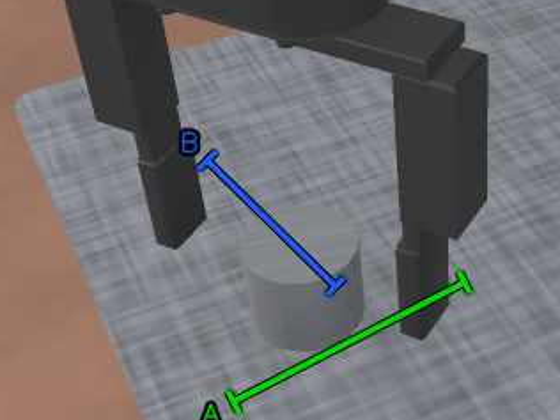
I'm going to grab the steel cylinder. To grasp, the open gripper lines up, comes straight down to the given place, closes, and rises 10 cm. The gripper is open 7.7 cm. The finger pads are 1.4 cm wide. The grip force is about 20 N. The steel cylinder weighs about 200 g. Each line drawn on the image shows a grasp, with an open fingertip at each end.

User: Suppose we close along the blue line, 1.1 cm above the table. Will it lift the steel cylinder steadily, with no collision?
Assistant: No.
